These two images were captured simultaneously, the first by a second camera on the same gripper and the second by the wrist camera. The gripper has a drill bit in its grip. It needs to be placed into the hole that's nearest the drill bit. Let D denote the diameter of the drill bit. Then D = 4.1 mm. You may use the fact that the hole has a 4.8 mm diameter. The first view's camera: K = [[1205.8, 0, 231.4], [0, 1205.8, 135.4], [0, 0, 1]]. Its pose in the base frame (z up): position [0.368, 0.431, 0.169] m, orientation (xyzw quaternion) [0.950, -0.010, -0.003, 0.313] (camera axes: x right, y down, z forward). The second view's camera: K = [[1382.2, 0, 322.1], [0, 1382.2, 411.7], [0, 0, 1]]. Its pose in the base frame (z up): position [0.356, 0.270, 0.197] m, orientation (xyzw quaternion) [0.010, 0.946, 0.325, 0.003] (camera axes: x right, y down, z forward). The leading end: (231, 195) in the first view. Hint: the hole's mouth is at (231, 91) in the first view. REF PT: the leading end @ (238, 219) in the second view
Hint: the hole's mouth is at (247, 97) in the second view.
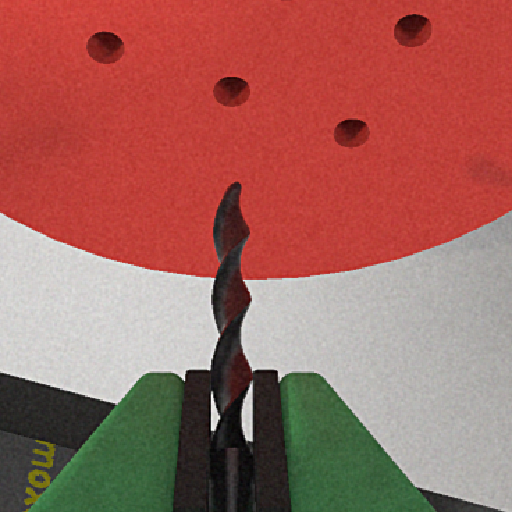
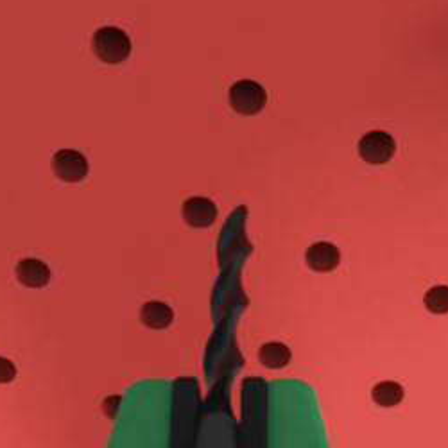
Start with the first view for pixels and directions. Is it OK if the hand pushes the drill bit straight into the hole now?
Not yet. Shift the drill bit 2.8 mm away from the camera. Then guide it straight in.
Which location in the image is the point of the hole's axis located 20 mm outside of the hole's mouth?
(231, 189)
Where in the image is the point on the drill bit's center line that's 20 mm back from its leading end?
(231, 324)
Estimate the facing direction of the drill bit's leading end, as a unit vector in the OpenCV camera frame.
[0.00, -0.59, 0.80]
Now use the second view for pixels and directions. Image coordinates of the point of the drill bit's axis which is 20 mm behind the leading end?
(228, 323)
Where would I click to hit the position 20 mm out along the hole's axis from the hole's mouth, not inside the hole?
(239, 176)
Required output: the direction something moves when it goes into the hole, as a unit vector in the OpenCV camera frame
[0.00, -0.61, 0.79]
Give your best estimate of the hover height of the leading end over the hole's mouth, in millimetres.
24.5
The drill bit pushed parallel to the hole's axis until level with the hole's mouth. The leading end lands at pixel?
(247, 118)
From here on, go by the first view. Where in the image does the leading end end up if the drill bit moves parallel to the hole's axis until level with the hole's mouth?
(231, 73)
